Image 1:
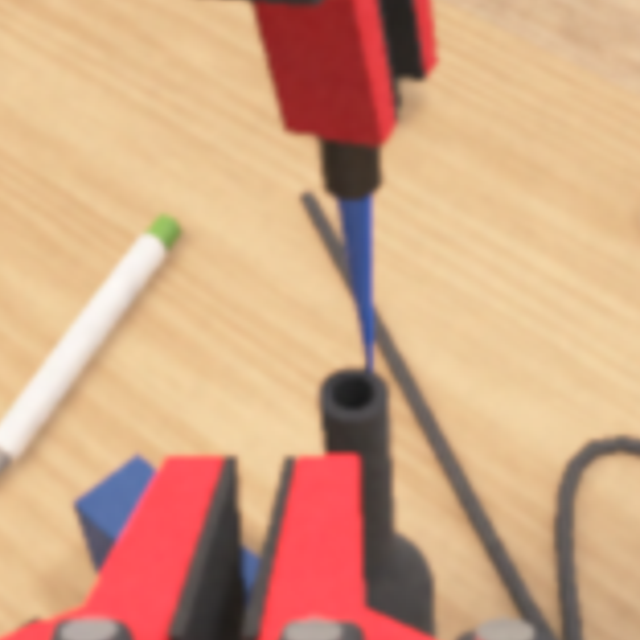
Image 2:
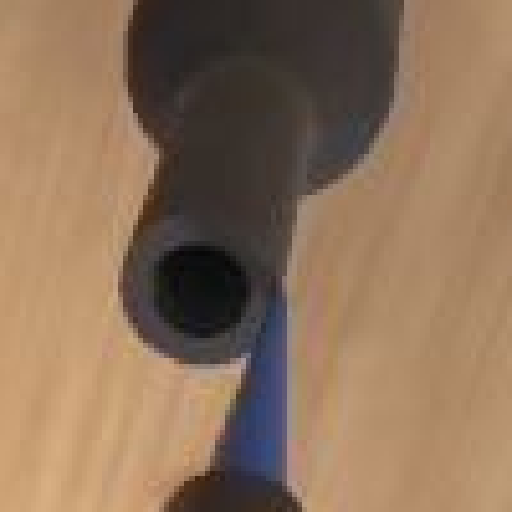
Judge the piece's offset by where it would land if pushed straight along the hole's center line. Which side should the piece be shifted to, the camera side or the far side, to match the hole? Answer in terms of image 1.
The camera side, 6.8 mm.
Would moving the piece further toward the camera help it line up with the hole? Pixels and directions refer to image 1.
Yes
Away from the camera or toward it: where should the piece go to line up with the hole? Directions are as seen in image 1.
Toward it
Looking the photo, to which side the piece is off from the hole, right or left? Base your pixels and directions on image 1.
Right
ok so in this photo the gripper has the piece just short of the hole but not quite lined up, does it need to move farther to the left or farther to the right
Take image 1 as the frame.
farther to the left
